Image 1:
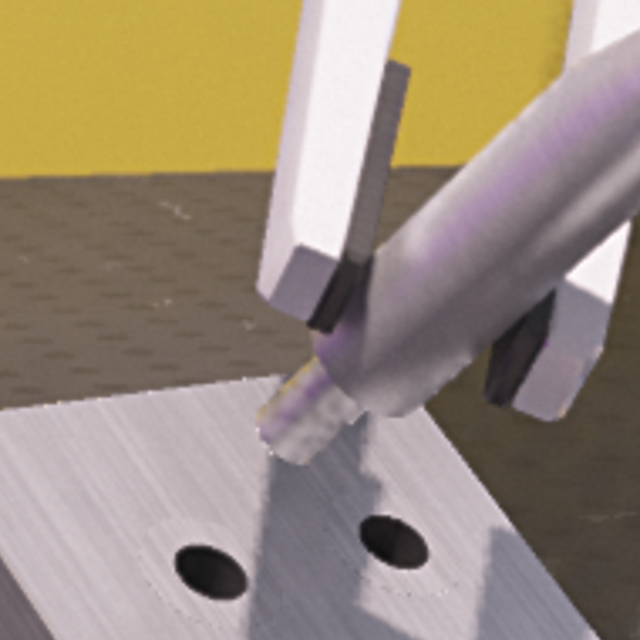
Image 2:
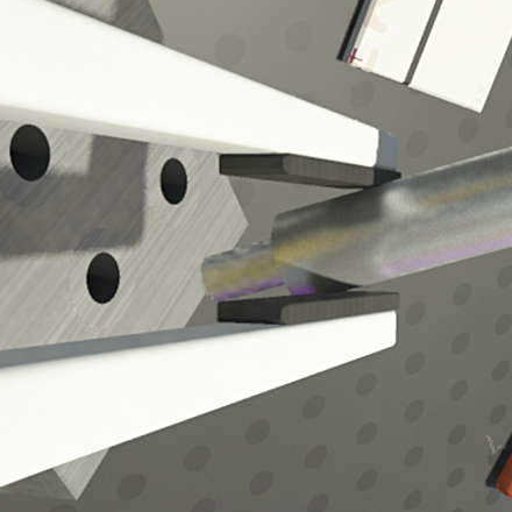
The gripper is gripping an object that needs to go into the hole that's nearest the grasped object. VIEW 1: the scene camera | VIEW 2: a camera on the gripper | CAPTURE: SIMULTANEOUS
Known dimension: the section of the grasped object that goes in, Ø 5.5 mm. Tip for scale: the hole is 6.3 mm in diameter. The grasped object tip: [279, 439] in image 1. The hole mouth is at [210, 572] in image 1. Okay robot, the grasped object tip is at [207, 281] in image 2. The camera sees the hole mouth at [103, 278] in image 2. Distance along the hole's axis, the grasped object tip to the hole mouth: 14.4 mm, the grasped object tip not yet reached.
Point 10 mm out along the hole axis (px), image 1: [257, 481]
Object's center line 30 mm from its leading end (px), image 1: [533, 206]
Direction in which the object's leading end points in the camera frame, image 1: [-0.56, 0.48, 0.67]
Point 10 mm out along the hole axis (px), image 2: [175, 280]
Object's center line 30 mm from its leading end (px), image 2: [449, 214]
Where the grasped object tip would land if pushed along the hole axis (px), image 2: [102, 278]
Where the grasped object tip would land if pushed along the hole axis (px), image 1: [210, 572]

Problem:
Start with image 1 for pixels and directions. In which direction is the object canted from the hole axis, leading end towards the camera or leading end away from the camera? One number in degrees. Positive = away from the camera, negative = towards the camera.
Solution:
+2

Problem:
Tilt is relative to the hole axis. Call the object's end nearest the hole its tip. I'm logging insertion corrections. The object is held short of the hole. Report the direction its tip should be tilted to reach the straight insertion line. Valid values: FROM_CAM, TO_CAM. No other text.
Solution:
TO_CAM

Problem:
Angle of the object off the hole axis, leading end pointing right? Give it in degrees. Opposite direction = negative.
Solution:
-16
